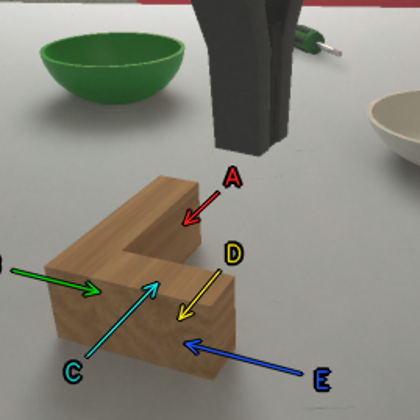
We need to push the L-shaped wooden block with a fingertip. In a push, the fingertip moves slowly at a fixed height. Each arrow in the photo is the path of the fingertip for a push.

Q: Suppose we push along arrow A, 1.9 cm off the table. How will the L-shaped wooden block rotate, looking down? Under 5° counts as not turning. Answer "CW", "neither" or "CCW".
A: neither
